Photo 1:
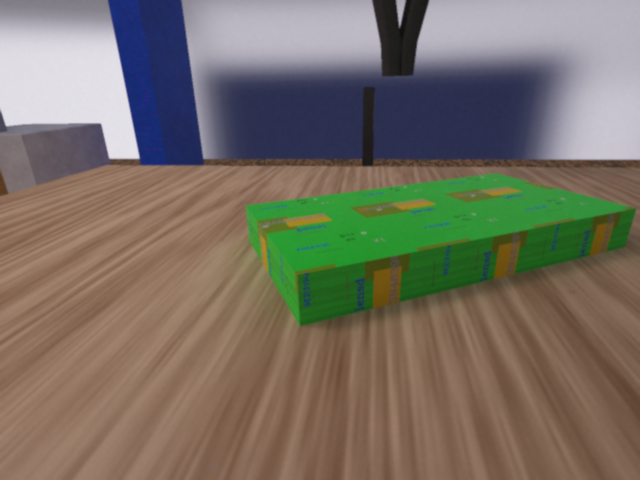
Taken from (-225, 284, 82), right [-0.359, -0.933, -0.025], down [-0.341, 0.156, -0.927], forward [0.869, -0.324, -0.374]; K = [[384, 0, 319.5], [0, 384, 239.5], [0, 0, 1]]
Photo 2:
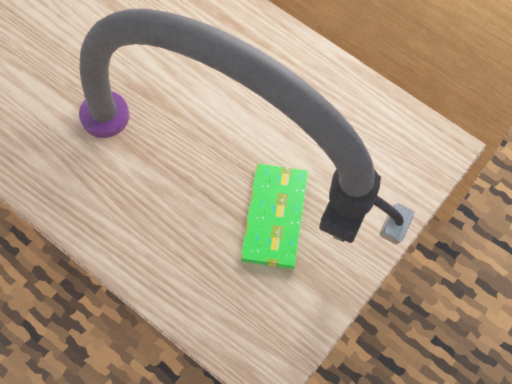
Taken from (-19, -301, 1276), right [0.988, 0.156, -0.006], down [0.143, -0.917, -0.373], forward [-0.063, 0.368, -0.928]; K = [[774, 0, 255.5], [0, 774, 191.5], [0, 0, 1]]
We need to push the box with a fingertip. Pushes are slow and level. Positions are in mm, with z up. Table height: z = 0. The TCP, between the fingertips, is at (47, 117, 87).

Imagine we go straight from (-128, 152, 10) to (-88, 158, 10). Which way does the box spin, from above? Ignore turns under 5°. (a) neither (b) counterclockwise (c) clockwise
a
